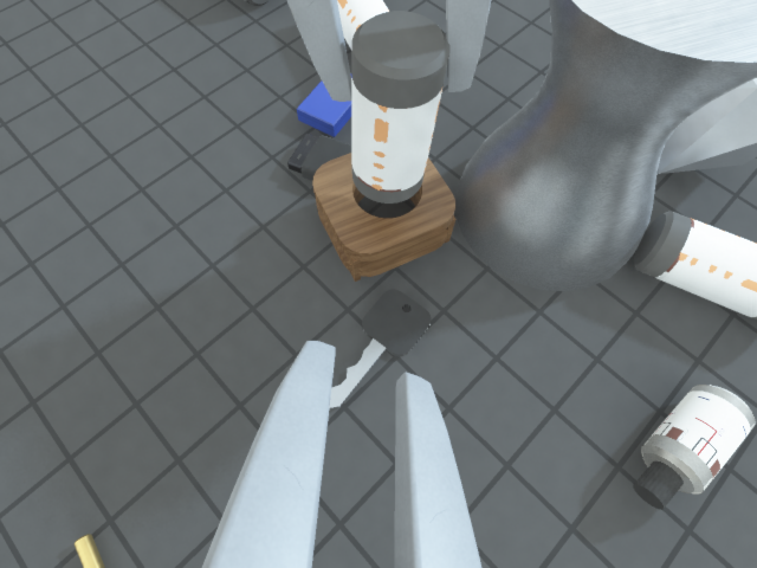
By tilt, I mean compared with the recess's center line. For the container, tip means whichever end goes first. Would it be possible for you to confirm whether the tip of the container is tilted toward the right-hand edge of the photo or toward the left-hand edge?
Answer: It is tilted toward the left-hand edge.
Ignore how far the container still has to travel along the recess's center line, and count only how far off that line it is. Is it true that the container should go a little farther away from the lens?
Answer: Yes
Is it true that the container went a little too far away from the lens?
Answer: No
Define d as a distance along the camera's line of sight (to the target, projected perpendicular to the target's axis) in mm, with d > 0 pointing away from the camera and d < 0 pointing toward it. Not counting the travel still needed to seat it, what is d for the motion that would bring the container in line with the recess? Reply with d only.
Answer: 5.4
